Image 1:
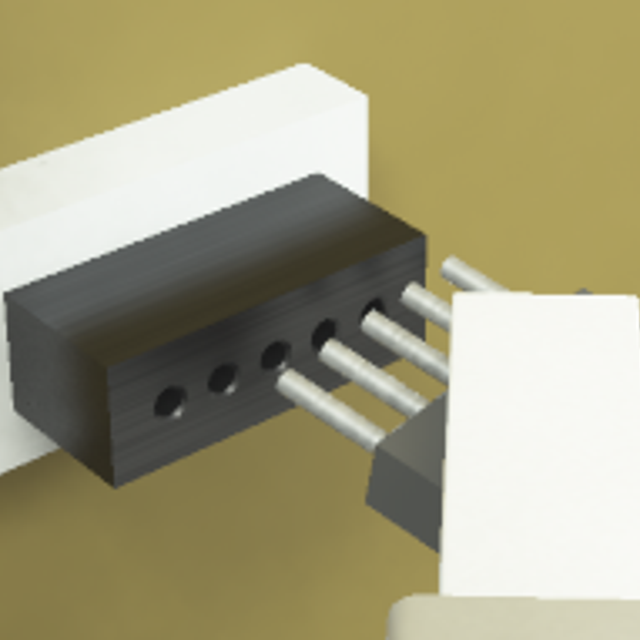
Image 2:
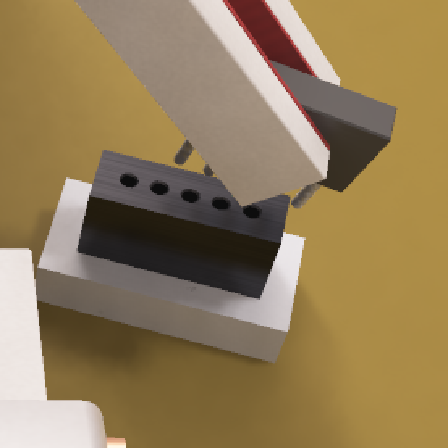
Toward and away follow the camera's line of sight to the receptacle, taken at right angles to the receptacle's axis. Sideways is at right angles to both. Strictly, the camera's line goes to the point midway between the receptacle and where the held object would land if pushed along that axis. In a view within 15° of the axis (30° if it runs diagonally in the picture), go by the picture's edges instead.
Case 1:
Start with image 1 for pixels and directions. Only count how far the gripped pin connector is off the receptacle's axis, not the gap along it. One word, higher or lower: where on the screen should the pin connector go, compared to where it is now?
lower
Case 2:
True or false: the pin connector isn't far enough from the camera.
False
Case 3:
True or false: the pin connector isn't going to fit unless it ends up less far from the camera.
True
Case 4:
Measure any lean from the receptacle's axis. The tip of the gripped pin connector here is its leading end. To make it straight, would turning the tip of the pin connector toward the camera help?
No
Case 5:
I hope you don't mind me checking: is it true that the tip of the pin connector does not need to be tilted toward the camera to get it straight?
Yes
